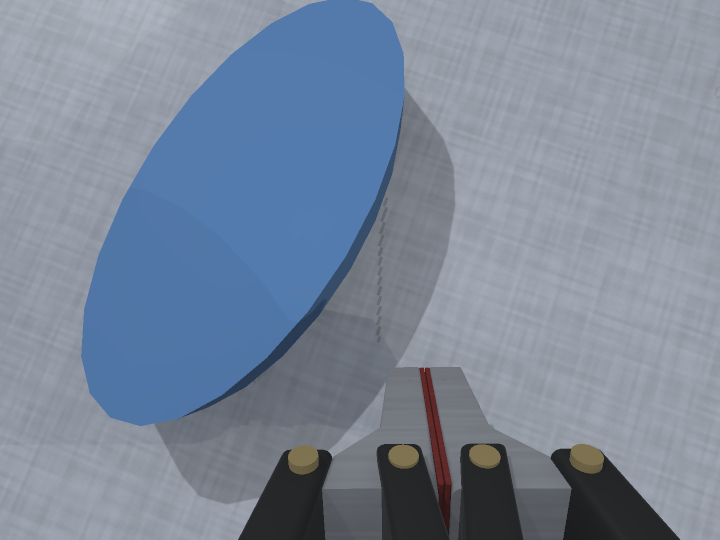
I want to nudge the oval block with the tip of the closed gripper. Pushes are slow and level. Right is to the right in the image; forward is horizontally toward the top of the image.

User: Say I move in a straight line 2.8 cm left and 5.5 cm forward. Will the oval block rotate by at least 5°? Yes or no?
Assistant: Yes
